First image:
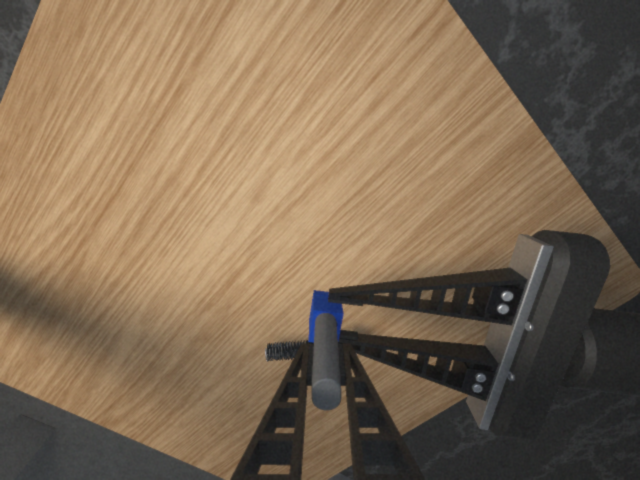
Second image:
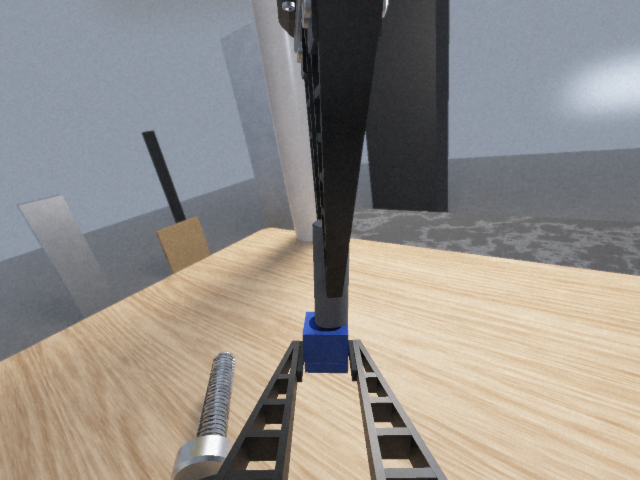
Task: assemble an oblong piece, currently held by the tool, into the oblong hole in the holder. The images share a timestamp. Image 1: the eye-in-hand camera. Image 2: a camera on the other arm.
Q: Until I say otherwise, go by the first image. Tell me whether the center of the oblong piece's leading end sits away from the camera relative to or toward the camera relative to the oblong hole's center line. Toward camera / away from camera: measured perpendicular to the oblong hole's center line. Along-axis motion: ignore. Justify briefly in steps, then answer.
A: The first image: tip at (325, 324), oblong hole at (325, 328)
The second image: tip at (331, 320), oblong hole at (325, 322)
Let g be the gap along the axis, d the offset away from the first image's camera, and s the offset to the right in the first image
s ≈ 0.0 mm
In the first image it looks -1.8 mm out along the axis: 0.58 g + 0.82 d = -1.8
In the second image it looks 0.9 mm out along the axis: 0.78 g - 0.09 d - 0.62 s = 0.9
Solving: g = 0.8 mm, d = -2.8 mm
Answer: Toward
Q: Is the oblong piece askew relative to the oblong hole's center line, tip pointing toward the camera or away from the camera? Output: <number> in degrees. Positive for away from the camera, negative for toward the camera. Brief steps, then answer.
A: Tip at (325, 324)
50 mm back along its center line: (326, 395)
If it were straight, that would be at (330, 396)
The difference has a component of 2.1 px toward the camera
At about 1.91 px/mm, that's 2.1 / 1.91 = 1.1 mm
Its back end leans asin(1.1 / 50) = 1° that way, so its tip points away from the camera
Answer: +1
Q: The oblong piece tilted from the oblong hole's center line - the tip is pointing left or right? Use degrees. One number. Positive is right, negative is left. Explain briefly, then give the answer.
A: Tip at (325, 324)
50 mm back along its center line: (326, 395)
If it were straight, that would be at (330, 396)
The difference has a component of 3.9 px left
At about 2.44 px/mm, that's 3.9 / 2.44 = 1.6 mm
Its back end leans asin(1.6 / 50) = 2° that way, so its tip points right
Answer: +2
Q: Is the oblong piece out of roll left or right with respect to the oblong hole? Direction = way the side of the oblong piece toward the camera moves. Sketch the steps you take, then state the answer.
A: Across its tip, its midline runs from (316, 324) to (335, 324)
Matched to the oblong hole, that would run from (316, 323) to (335, 326)
So it's rolled about 9° left
Answer: Left
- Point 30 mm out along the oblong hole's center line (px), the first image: (328, 365)
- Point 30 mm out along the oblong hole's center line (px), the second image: (324, 268)
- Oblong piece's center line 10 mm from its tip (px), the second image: (331, 303)
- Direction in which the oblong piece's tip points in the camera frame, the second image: [0.02, 0.93, 0.36]
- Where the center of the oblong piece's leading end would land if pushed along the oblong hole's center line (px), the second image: (331, 321)
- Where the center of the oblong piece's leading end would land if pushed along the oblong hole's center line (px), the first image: (325, 323)
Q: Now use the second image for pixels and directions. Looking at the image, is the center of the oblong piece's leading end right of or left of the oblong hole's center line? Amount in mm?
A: Right, 2.7 mm
